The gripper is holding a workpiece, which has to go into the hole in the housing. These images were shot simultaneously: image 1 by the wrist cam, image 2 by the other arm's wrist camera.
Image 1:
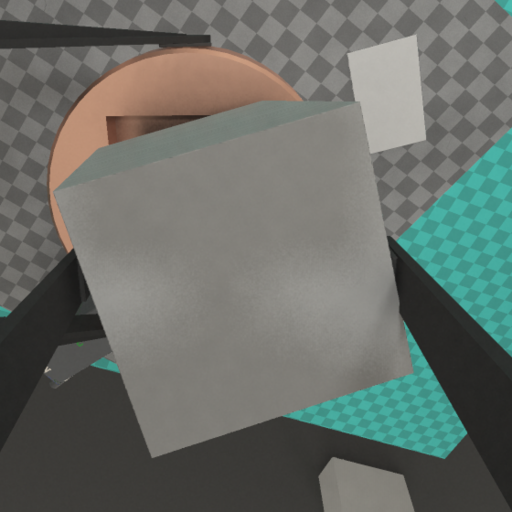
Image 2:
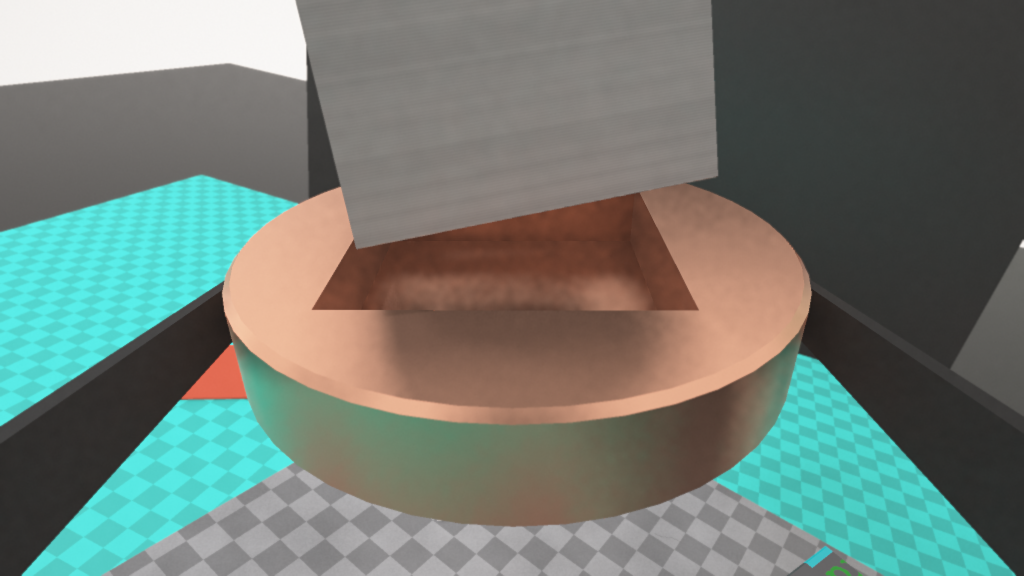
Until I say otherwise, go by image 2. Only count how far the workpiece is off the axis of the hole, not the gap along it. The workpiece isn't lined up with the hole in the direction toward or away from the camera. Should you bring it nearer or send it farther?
Nearer
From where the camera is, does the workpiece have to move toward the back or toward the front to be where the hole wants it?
front
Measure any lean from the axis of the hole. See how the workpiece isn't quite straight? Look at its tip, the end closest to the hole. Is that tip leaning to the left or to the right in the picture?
Right
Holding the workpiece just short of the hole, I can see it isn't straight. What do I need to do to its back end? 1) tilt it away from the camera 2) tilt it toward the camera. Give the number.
2
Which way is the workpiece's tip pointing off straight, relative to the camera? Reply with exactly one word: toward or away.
toward
